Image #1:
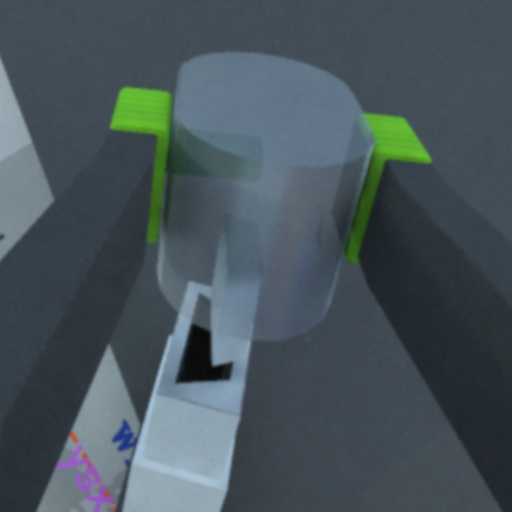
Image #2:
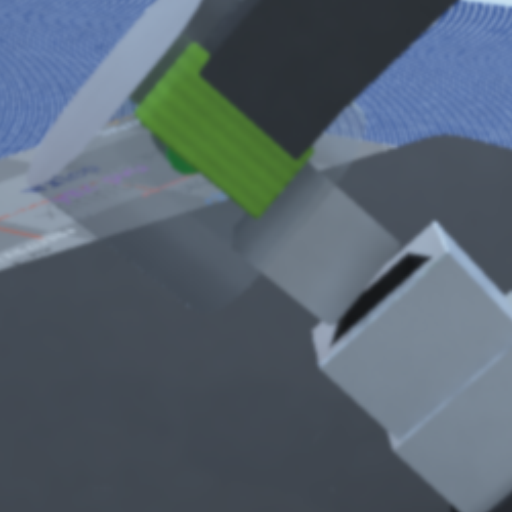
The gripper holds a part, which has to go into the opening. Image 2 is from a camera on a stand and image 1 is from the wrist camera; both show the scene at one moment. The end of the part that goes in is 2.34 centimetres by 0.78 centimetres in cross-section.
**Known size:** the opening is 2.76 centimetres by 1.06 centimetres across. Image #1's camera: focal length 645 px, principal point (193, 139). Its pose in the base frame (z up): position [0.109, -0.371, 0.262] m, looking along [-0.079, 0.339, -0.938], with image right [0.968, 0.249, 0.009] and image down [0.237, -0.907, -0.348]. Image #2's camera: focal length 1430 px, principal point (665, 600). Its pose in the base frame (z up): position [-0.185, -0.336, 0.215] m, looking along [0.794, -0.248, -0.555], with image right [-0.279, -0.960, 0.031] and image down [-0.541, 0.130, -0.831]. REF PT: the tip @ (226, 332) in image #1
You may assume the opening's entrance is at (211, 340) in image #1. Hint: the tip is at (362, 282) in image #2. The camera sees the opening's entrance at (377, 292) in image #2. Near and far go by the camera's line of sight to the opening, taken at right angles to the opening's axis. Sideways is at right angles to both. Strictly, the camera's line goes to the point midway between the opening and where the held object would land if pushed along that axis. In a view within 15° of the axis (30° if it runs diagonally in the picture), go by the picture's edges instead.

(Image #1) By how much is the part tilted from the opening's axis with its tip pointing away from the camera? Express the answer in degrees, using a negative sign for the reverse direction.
-4

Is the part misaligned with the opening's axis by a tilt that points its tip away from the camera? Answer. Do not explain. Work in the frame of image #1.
No

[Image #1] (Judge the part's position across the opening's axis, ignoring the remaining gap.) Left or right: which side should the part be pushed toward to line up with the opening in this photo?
left

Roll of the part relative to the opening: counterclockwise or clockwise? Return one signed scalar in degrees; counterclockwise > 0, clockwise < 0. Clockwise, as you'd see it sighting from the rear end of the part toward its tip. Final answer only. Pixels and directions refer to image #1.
+10

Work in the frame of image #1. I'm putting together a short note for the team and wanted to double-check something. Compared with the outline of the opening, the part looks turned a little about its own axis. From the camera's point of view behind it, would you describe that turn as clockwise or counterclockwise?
Counterclockwise

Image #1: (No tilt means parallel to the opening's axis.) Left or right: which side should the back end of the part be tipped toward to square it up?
Right

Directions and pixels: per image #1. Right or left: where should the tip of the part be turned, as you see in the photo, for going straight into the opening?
left
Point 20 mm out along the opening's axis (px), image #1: (227, 281)
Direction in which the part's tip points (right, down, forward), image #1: [-0.12, 0.88, 0.45]
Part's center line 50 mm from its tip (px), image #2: (171, 120)
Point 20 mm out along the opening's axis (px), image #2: (310, 225)
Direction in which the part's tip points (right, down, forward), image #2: [0.61, 0.49, 0.62]
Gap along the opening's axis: 2.9 mm
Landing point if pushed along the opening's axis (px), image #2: (371, 291)
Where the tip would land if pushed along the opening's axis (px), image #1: (224, 340)

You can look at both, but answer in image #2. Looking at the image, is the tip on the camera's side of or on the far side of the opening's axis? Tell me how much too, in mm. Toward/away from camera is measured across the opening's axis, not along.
Far side, 3.2 mm

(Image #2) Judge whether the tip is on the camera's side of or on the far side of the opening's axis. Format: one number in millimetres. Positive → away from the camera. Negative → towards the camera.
+3.2
